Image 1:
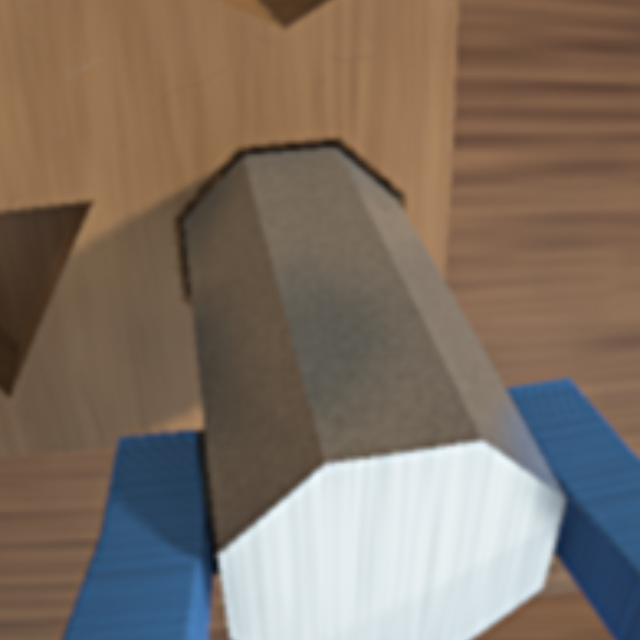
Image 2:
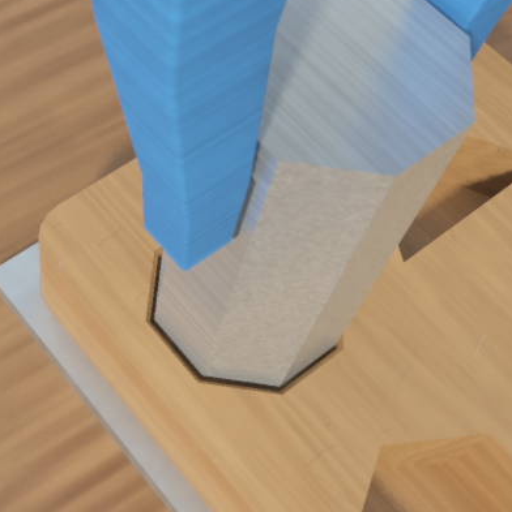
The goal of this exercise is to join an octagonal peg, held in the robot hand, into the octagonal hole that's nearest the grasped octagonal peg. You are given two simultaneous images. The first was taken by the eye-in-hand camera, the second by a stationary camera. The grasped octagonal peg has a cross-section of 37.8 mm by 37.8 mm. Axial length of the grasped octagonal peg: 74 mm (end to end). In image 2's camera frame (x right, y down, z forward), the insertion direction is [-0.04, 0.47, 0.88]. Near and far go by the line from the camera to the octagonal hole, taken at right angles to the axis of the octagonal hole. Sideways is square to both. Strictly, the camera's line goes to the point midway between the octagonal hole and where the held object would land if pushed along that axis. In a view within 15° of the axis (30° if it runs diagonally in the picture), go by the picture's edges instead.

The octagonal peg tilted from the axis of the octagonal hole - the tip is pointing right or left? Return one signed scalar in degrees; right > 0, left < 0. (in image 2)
0

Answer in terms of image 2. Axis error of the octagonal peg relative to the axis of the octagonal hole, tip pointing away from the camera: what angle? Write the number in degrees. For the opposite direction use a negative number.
0
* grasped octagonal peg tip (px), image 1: [293, 248]
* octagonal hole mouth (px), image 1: [293, 248]
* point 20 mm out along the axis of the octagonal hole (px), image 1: [312, 309]
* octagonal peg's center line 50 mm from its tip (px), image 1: [351, 434]
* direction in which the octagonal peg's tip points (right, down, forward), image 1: [-0.13, -0.51, 0.85]
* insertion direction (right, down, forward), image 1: [-0.13, -0.51, 0.85]
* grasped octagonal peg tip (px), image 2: [247, 298]
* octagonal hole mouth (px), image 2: [246, 298]
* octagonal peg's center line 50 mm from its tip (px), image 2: [300, 160]
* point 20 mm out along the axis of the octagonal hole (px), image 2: [265, 251]
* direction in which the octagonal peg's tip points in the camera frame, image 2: [-0.04, 0.47, 0.88]
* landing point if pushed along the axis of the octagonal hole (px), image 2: [246, 299]
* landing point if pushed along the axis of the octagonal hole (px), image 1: [293, 248]
